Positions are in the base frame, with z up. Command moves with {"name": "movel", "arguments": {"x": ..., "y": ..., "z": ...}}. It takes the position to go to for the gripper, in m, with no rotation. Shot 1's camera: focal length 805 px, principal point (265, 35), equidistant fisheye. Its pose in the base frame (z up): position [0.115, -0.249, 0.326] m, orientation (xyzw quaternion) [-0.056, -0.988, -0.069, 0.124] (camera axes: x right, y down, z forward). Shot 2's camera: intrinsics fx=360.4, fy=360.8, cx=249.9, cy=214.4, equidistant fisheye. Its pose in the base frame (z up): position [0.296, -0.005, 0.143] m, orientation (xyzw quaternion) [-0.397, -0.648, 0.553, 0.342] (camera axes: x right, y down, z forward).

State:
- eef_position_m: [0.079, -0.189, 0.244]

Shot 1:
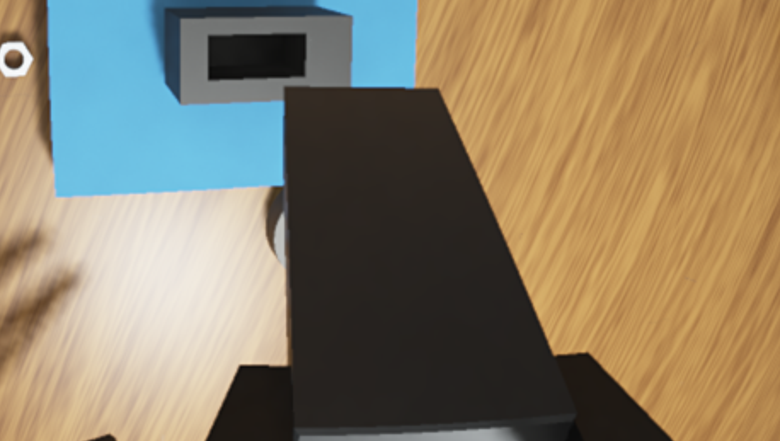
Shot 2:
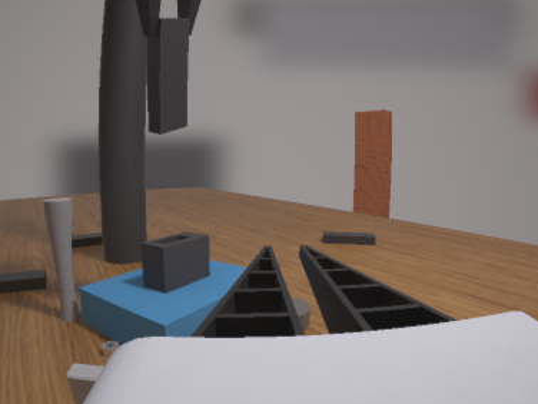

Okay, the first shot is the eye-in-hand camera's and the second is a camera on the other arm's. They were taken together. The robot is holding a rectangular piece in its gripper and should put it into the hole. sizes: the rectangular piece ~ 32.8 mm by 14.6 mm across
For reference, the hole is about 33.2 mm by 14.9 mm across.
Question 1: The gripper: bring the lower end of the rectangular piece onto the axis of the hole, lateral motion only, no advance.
{"name": "movel", "arguments": {"x": 0.078, "y": -0.188, "z": 0.244}}
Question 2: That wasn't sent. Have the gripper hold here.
{"name": "movel", "arguments": {"x": 0.079, "y": -0.189, "z": 0.244}}
